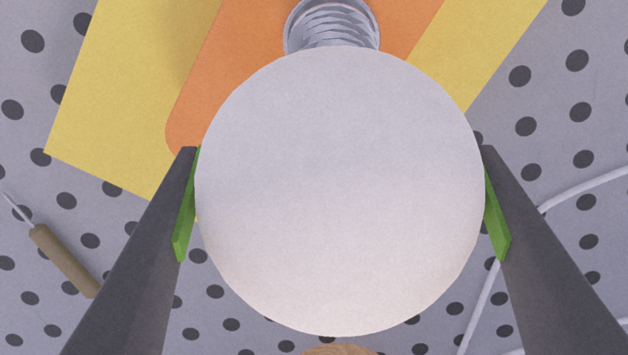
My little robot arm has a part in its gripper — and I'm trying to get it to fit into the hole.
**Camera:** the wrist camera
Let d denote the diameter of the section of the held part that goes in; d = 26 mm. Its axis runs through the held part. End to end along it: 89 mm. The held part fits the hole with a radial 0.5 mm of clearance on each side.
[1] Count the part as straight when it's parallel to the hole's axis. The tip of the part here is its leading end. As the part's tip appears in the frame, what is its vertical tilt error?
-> Tip tilted up
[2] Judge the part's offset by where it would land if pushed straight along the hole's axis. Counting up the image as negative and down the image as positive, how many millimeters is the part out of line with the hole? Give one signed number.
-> -1.1 mm
